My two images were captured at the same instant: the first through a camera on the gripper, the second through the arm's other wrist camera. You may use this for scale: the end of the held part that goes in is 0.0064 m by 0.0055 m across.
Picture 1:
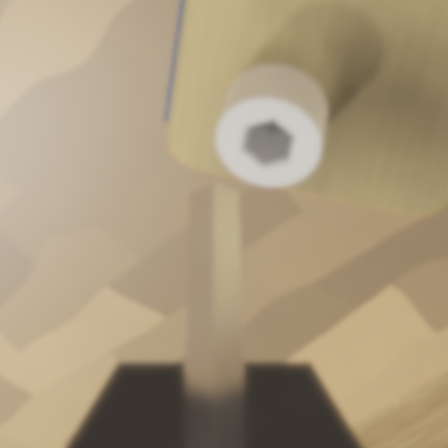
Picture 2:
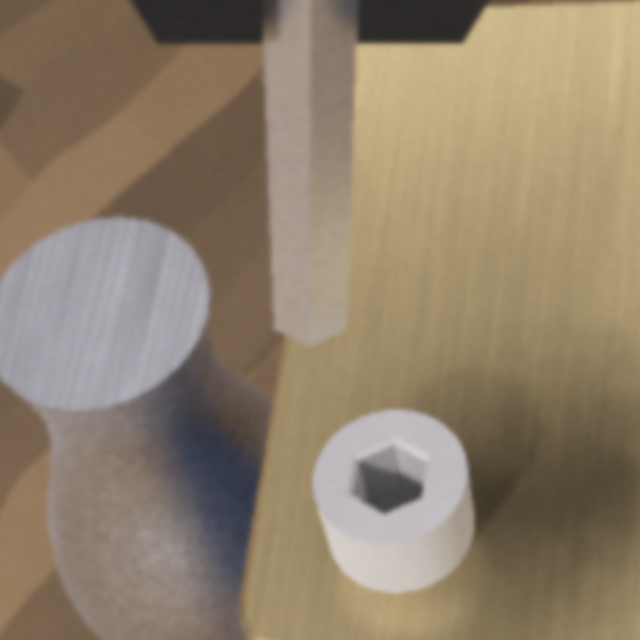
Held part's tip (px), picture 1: [214, 202]
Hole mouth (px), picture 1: [268, 143]
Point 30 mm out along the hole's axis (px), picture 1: [231, 297]
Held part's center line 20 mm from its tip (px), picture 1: [214, 326]
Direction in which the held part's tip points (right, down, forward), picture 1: [0.00, -0.66, 0.75]
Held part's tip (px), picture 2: [310, 314]
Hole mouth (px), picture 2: [389, 475]
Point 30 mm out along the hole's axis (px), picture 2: [336, 237]
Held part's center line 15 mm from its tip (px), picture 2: [310, 178]
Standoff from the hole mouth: 18 mm
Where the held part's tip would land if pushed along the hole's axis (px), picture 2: [344, 446]
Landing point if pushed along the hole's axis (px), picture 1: [238, 118]
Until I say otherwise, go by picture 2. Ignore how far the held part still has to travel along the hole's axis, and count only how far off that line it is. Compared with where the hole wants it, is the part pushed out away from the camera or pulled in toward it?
Pushed out
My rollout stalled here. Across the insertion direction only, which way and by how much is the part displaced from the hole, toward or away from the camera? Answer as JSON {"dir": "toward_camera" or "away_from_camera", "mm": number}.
{"dir": "away_from_camera", "mm": 4}
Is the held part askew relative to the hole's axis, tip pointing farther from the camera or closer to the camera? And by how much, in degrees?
4° farther
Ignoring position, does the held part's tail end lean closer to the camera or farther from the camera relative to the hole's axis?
Closer
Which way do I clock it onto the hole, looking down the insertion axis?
Clockwise
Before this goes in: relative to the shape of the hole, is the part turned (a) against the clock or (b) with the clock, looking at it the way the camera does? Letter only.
a
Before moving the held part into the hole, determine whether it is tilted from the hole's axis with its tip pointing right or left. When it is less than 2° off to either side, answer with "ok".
Left
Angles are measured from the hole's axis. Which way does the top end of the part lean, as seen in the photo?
Right
